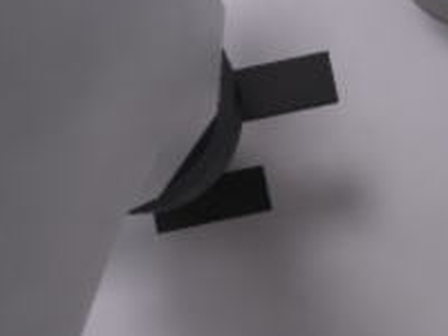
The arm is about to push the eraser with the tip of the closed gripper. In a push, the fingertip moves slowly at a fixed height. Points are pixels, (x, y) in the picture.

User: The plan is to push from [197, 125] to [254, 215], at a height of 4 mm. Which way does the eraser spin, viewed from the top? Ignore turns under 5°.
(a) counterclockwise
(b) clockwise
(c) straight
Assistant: b
